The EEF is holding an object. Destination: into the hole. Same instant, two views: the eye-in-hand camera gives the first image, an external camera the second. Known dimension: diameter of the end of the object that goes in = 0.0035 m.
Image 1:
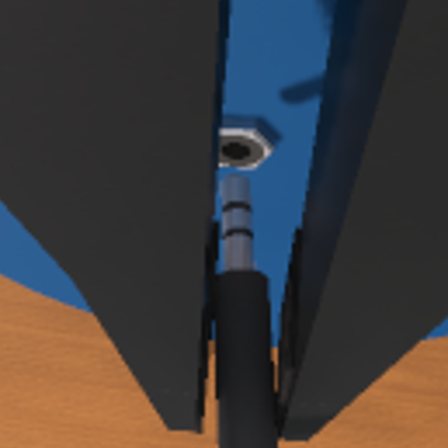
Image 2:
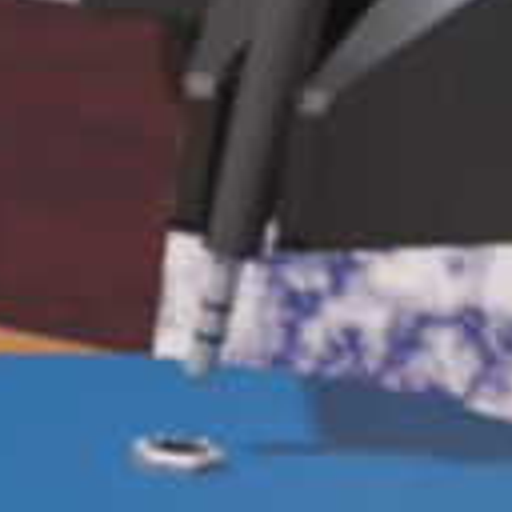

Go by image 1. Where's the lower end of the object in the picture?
[235, 178]
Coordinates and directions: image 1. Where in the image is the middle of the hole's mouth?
[235, 150]
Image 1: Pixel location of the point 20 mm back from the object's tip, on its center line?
[242, 328]
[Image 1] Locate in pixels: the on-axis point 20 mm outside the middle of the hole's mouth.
[223, 293]
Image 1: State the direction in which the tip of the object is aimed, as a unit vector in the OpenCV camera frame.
[-0.04, -0.90, 0.43]
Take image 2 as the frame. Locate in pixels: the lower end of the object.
[199, 376]
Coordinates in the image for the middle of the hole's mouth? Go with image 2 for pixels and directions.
[178, 447]
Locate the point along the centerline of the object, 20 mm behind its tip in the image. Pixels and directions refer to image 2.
[244, 196]
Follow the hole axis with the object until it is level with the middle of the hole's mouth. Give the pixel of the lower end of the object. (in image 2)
[191, 437]
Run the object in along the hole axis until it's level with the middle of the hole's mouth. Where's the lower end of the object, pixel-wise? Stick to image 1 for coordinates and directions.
[239, 131]
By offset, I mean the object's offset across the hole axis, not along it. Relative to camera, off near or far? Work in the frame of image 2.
Far
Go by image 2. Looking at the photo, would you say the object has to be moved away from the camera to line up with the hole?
No
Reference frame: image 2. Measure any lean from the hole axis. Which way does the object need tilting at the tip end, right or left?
Right
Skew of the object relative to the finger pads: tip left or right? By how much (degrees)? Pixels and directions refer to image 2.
6.6° left
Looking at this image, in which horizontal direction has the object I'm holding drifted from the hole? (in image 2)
To the right.
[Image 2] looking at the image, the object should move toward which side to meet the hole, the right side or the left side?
the left side
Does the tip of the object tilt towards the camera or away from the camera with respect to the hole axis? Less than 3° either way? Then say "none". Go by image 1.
none
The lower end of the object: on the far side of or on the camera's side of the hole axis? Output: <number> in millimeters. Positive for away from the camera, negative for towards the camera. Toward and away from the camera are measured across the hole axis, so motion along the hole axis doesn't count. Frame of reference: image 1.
-4.3
